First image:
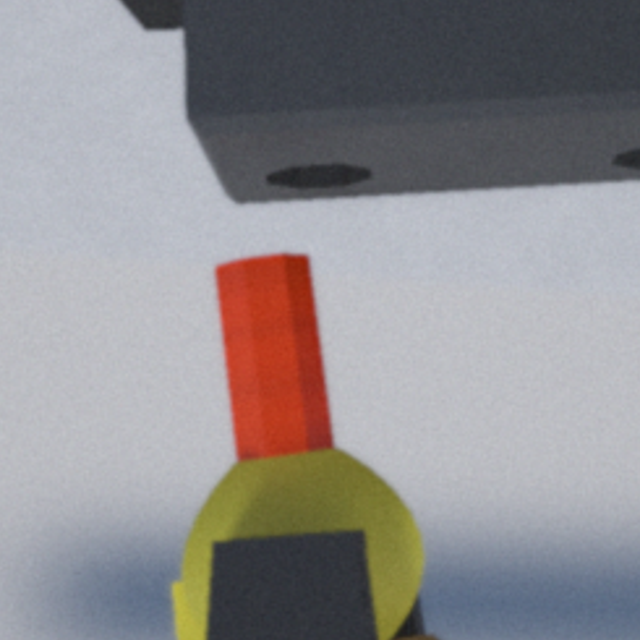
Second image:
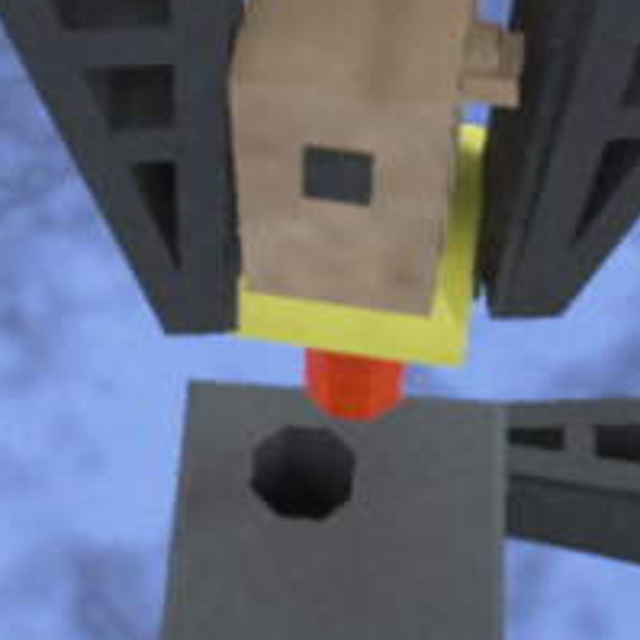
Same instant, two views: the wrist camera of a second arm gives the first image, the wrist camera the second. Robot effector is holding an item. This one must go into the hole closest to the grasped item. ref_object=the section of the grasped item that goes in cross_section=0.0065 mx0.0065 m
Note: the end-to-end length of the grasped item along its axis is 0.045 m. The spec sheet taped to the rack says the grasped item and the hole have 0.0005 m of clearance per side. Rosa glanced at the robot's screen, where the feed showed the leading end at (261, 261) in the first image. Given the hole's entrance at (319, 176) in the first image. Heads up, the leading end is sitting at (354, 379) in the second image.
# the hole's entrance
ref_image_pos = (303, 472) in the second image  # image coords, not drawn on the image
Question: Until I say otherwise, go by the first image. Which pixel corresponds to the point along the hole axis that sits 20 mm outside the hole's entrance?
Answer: (333, 466)
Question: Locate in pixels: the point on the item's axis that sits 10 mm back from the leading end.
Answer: (279, 410)
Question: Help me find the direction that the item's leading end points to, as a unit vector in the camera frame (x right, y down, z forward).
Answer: [-0.14, -0.96, 0.25]
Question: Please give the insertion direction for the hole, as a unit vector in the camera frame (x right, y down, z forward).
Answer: [-0.05, -0.95, 0.30]
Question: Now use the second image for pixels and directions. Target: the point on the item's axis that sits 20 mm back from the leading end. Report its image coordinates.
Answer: (359, 228)
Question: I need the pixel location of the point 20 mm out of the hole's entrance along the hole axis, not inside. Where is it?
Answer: (317, 317)
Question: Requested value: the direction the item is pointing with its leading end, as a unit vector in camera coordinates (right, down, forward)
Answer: [0.07, 0.45, 0.89]
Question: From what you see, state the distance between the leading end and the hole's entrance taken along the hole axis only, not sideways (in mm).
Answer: 6.4
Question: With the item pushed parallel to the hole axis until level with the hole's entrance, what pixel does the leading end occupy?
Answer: (349, 425)
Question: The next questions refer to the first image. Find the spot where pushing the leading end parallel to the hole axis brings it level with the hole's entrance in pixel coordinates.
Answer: (258, 170)
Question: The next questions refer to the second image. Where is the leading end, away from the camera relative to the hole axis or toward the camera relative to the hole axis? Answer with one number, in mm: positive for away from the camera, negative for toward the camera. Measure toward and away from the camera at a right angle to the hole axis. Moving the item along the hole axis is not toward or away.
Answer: 4.2
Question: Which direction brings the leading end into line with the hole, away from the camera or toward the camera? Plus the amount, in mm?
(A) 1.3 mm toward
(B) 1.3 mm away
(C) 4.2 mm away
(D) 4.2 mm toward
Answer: D
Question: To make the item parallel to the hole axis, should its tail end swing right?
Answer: yes
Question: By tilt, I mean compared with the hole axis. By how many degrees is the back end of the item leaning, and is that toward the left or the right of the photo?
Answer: 2.4°, toward the left.
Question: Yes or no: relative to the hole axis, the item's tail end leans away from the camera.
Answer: no
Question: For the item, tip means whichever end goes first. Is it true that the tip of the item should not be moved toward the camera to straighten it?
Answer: No
